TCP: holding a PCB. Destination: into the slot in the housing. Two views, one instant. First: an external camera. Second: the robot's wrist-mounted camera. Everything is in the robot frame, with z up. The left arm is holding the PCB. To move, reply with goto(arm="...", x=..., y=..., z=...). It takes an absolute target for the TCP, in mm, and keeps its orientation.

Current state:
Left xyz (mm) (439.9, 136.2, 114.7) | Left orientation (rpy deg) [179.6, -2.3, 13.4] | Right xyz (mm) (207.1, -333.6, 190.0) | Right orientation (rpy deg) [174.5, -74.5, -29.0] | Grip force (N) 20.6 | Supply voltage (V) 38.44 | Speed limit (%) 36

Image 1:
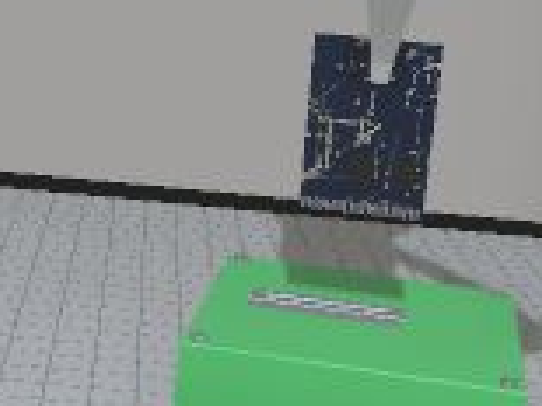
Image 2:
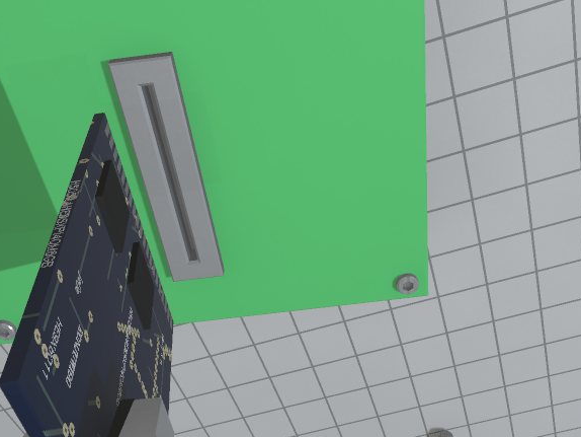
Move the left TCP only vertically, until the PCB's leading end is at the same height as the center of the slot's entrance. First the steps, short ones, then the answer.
Now at (439.9, 136.2, 114.7)
Move by (0.0, 0.0, -32.7)
x: 439.9 + 0.0 = 439.9
y: 136.2 + 0.0 = 136.2
z: 114.7 - 32.7 = 82.0
=> goto(arm="left", x=439.9, y=136.2, z=82.0)
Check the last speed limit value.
36%
